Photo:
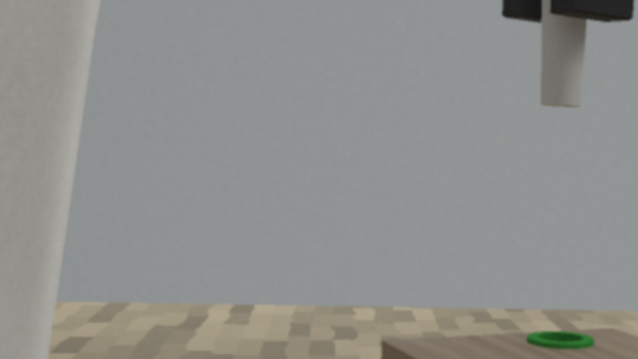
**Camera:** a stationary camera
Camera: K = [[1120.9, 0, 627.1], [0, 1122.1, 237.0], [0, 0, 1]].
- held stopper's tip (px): (560, 105)
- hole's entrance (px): (560, 337)
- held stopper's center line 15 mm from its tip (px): (562, 59)
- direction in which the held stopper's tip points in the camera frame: [-0.04, 1.00, 0.07]
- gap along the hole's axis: 75.8 mm
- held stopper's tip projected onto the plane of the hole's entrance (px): (549, 333)
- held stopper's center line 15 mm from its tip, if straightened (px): (563, 59)
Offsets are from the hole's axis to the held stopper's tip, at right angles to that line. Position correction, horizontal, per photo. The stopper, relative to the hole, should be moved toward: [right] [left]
Right
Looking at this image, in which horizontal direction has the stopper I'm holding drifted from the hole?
To the left.
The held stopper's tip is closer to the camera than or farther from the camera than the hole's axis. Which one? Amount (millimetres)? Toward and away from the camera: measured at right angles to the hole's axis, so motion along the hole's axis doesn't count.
Can't tell exactly from this view: somewhere between 4.0 mm farther and 15.0 mm farther. I'd look again from closer, or from another side.
